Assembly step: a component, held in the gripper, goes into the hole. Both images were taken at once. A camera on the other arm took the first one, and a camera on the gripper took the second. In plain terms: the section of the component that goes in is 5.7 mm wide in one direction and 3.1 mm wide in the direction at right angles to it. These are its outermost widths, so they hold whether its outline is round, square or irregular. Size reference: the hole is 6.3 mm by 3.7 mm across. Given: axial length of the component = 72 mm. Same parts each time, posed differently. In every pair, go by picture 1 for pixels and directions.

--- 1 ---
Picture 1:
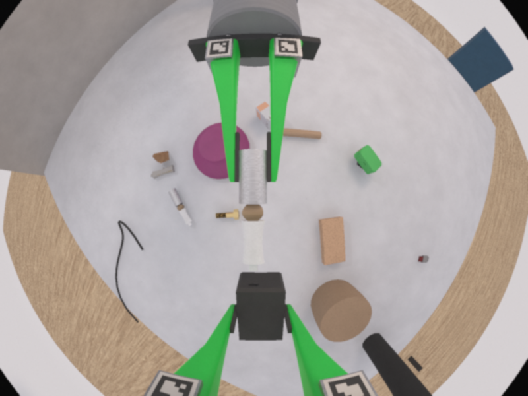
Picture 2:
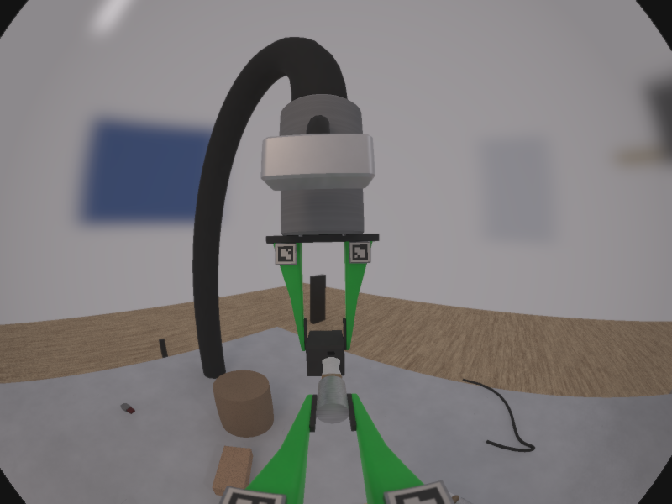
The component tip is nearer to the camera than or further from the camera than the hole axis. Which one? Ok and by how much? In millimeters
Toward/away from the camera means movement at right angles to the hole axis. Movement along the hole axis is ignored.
0 mm
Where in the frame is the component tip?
(253, 270)
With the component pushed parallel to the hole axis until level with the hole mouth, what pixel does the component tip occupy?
(253, 284)

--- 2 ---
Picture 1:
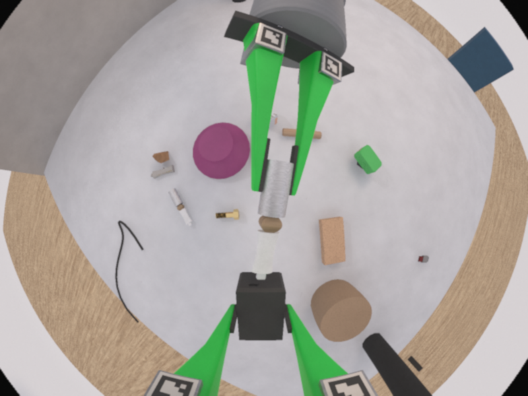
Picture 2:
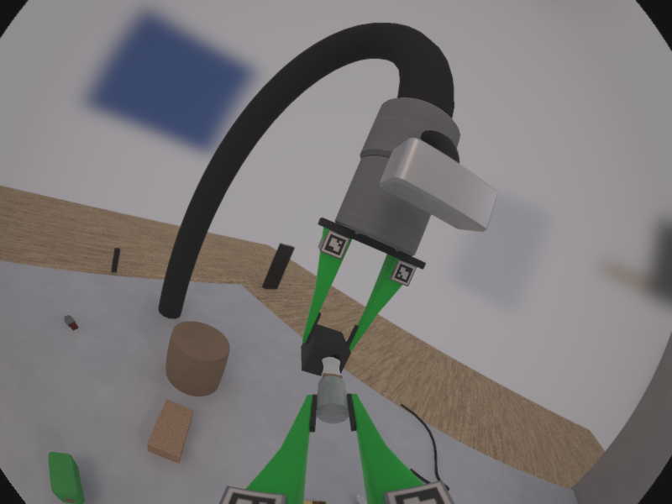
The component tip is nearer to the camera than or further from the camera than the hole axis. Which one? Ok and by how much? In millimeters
0 mm
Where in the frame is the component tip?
(260, 278)
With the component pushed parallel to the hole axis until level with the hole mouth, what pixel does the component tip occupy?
(260, 284)

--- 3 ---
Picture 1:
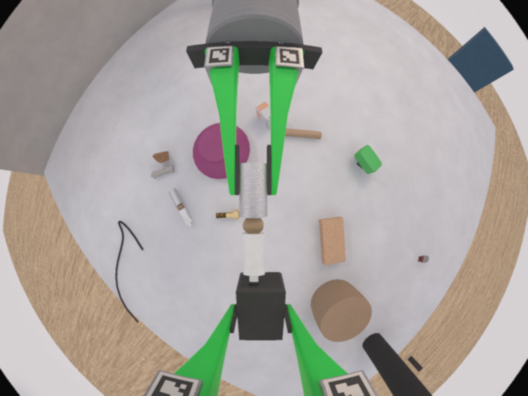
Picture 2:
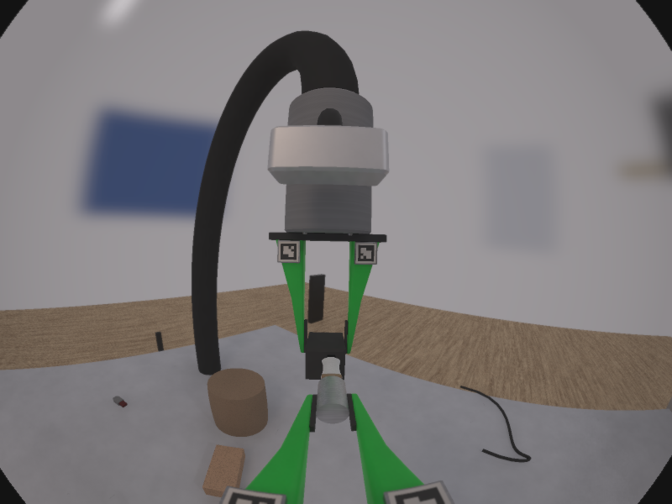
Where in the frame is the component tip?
(254, 280)
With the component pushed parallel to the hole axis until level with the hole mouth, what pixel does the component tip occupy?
(254, 284)

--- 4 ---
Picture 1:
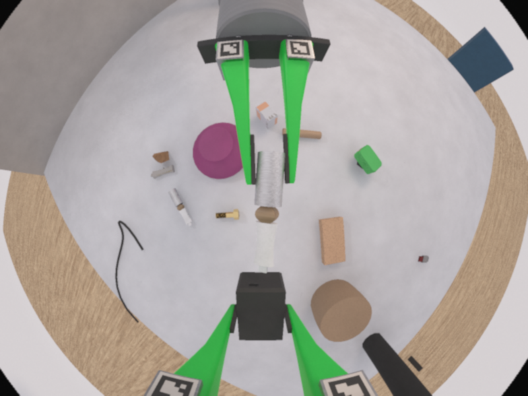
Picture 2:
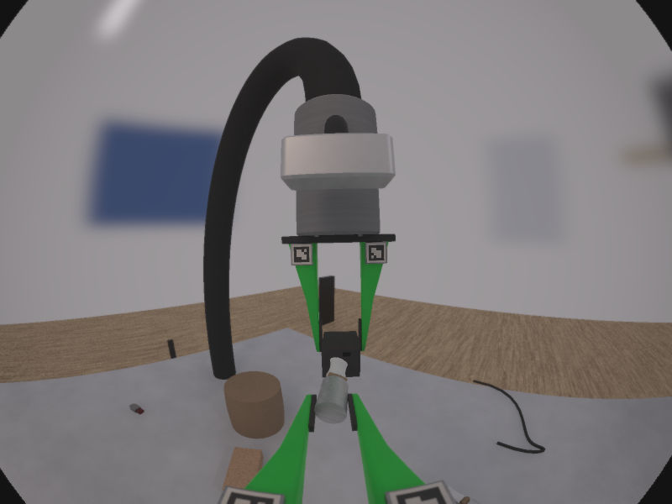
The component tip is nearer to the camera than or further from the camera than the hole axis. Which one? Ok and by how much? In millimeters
0 mm
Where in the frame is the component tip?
(262, 271)
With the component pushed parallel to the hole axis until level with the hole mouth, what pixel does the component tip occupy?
(262, 284)

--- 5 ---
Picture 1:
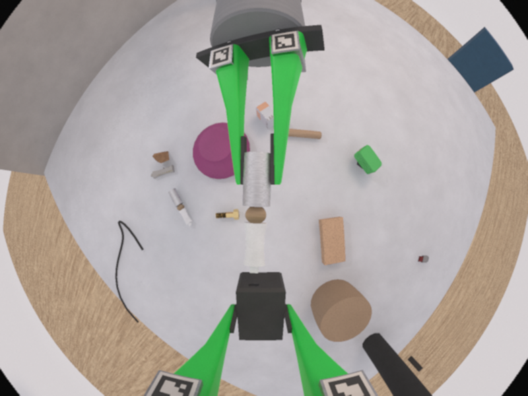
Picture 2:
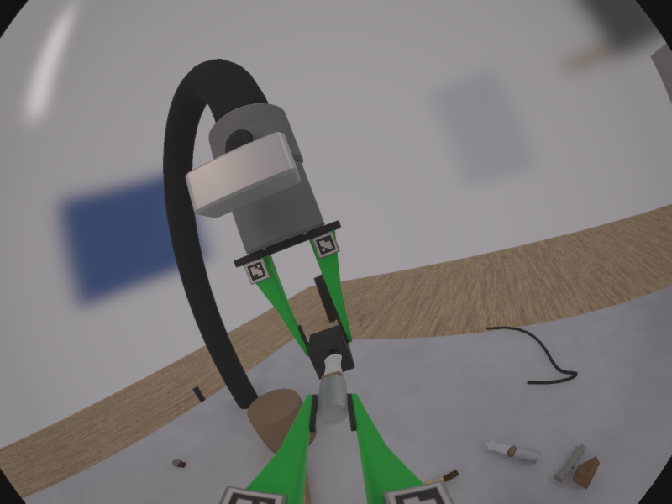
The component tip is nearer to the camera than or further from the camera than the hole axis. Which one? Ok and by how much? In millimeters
0 mm
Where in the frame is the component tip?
(253, 272)
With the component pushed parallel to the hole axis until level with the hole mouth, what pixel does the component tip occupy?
(254, 284)
